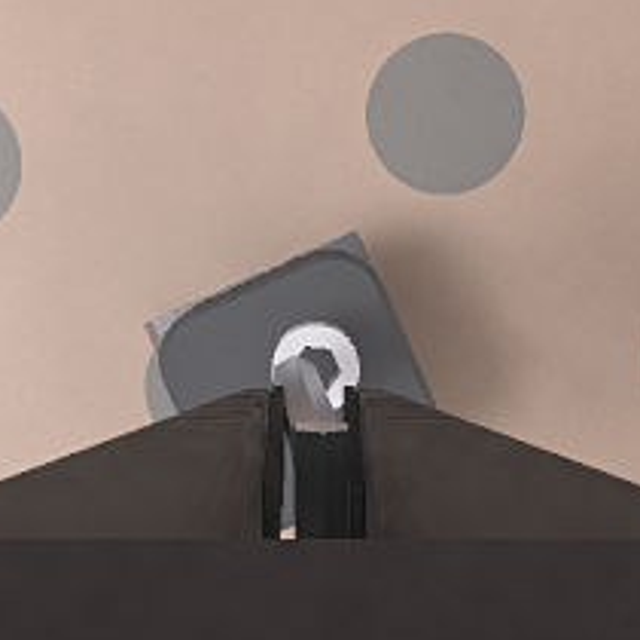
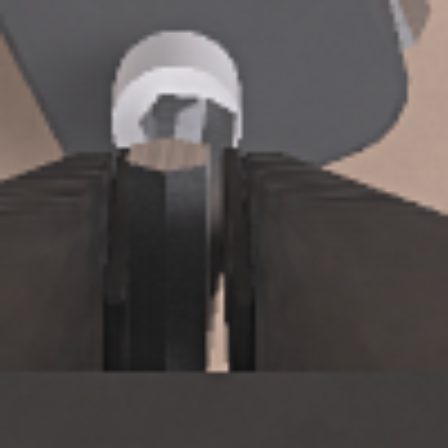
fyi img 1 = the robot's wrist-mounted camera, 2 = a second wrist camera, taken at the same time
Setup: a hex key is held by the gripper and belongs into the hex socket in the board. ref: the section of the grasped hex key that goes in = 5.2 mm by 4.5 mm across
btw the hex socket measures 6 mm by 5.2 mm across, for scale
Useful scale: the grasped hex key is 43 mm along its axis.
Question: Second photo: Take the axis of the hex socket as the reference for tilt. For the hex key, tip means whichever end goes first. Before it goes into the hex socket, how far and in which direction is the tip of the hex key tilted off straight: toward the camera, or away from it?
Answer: 3° away from the camera
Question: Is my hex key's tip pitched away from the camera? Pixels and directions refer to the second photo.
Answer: Yes.
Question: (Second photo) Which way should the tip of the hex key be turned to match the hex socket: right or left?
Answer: Left
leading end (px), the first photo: [294, 376]
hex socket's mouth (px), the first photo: [315, 369]
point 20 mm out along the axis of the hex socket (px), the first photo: [317, 391]
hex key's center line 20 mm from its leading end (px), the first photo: [305, 410]
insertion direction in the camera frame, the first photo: [-0.01, -0.11, 0.99]
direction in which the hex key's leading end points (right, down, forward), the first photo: [-0.07, -0.17, 0.98]
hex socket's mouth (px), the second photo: [176, 125]
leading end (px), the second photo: [207, 127]
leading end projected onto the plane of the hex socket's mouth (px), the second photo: [207, 118]
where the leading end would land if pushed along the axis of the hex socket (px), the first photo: [294, 374]
